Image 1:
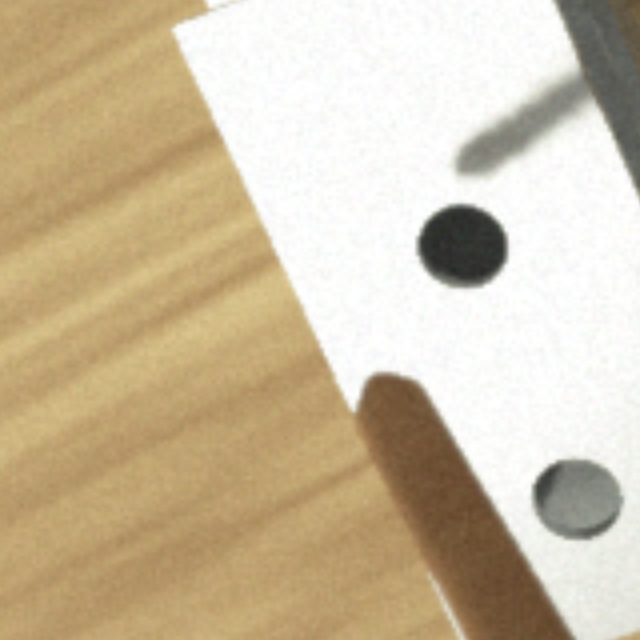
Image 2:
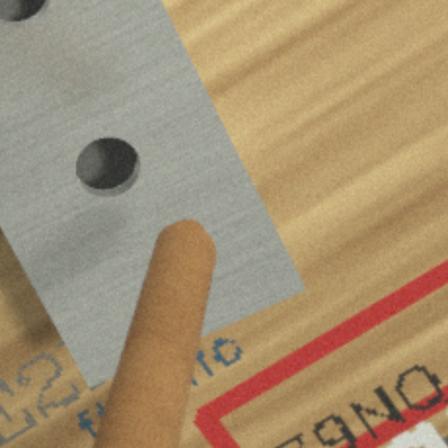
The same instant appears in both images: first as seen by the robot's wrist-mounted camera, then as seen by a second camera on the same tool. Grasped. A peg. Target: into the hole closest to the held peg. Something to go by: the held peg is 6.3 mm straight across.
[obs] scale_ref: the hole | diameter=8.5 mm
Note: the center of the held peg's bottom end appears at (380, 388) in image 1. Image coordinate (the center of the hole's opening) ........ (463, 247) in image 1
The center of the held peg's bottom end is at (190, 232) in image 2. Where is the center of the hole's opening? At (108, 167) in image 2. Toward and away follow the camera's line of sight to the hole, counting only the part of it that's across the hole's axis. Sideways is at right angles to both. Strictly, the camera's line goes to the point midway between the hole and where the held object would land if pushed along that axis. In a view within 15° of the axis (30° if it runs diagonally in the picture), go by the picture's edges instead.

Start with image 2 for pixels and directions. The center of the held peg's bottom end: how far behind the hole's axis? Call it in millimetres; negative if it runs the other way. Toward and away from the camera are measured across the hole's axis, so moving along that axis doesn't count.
0
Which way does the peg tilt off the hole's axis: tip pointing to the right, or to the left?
right
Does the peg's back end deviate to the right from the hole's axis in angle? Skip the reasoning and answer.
no
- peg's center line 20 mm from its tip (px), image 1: (451, 516)
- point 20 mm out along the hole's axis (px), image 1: (437, 350)
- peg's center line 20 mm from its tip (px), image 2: (164, 334)
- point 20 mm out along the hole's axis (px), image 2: (146, 243)
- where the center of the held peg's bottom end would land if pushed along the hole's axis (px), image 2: (140, 148)
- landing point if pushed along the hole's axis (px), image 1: (415, 269)
